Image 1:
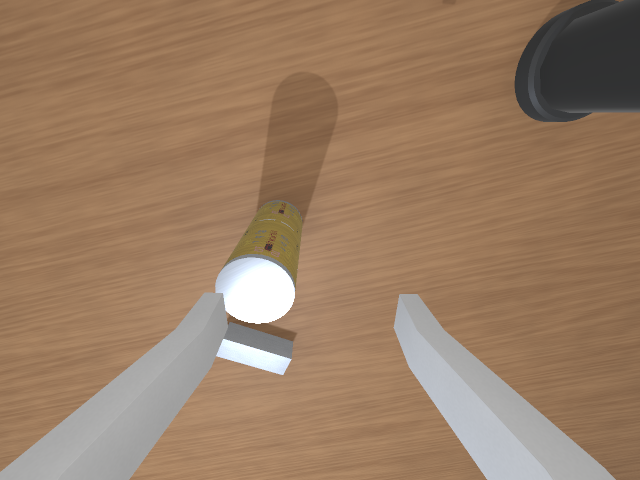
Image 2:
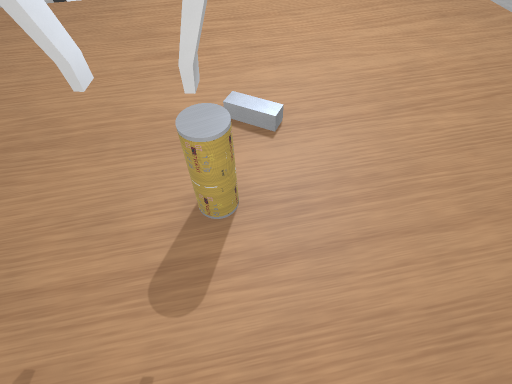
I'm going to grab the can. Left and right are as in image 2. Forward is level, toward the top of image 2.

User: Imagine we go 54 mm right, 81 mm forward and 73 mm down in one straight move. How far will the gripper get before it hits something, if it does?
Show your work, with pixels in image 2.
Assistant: Path of the gripper's tip: (137, 85) to (223, 101)
Height above the table: 187 mm to 115 mm
Nothing is in the way.
Answer: All the way
